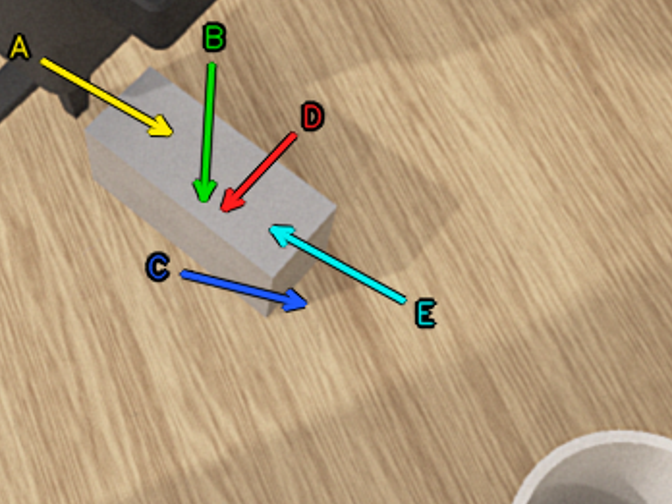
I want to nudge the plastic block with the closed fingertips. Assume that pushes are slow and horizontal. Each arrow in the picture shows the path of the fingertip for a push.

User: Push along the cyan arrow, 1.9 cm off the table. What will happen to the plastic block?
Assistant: It slides along with almost no turn.

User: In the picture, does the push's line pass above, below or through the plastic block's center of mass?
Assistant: Through it

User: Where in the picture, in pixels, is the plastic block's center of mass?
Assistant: (208, 191)

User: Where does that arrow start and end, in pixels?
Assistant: From (402, 300) to (273, 229)
